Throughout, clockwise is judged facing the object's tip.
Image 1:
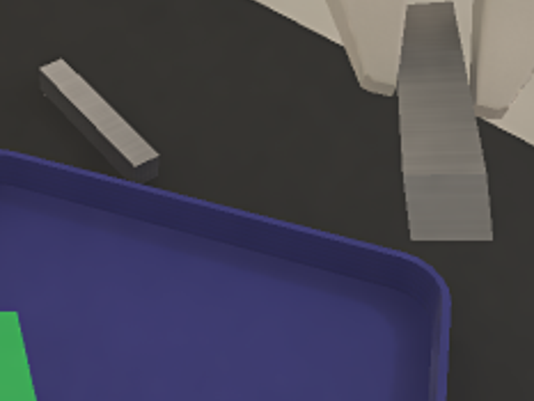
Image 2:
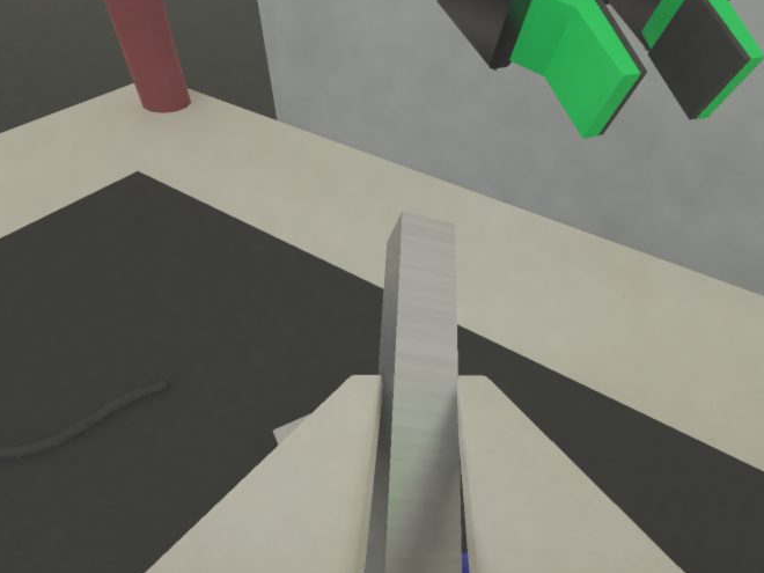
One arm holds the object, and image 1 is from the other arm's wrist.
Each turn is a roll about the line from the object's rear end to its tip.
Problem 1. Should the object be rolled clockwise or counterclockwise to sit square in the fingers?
Clockwise
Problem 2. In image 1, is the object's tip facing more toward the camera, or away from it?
Toward
